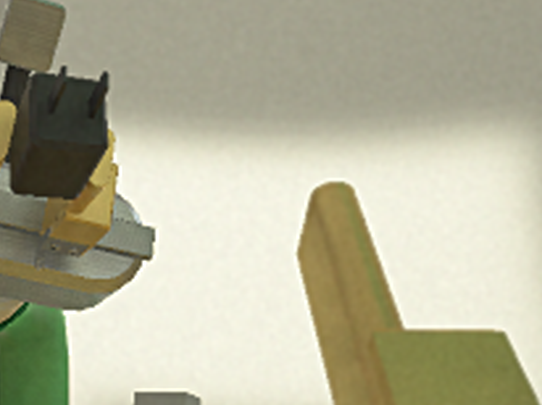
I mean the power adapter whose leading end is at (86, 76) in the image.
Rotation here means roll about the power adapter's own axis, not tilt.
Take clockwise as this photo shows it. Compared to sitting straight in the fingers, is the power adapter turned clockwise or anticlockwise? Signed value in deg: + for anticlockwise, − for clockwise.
9
